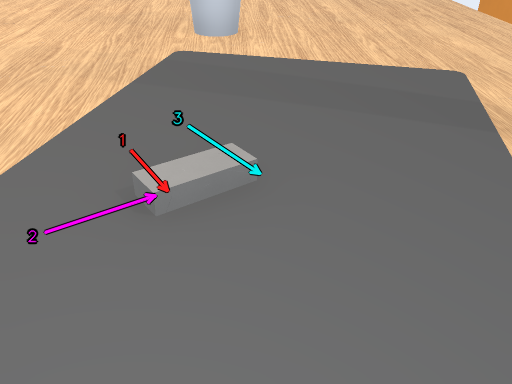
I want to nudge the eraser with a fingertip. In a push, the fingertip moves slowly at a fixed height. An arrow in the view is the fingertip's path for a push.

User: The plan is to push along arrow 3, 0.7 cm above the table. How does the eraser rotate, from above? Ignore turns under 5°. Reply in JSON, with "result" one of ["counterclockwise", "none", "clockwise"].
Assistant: {"result": "clockwise"}
